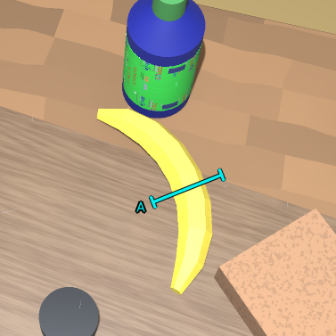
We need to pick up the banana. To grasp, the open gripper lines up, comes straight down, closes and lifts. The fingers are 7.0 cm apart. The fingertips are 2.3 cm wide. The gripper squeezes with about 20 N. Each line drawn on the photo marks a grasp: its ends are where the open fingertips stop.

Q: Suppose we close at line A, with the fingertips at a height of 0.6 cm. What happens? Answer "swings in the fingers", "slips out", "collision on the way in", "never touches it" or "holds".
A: holds
